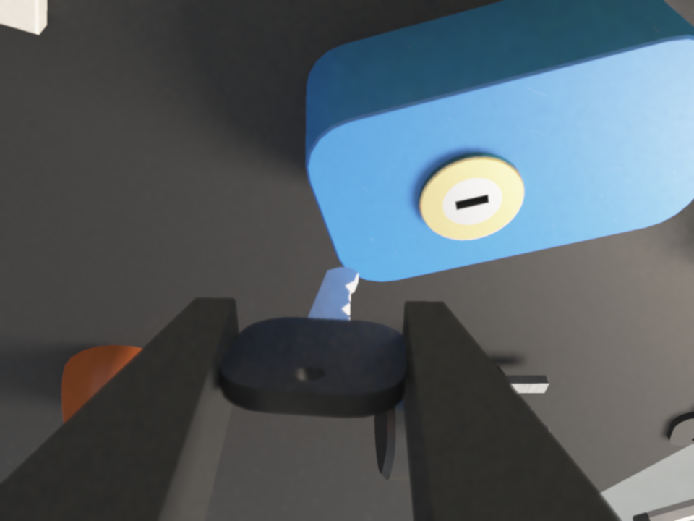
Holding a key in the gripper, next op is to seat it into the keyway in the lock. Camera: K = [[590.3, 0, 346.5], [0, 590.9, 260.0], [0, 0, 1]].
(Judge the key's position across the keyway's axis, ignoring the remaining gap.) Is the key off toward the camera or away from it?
away
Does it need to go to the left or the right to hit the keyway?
right
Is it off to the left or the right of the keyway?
left
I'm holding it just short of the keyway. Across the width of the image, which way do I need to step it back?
To the right.
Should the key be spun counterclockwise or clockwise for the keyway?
Counterclockwise
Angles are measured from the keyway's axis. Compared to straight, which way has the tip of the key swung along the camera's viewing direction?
Away from the camera
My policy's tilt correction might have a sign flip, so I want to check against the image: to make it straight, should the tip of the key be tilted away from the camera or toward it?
The tip should be tilted toward the camera.
